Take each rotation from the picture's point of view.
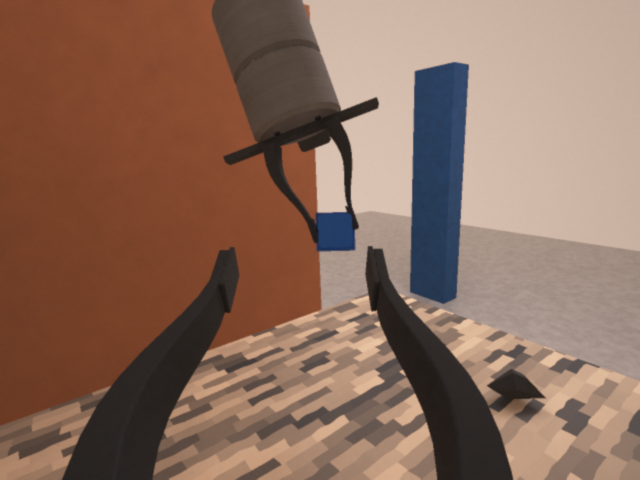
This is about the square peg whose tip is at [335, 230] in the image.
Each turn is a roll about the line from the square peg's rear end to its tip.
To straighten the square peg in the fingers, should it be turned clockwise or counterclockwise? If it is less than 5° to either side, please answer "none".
Counterclockwise
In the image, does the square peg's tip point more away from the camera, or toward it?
Toward
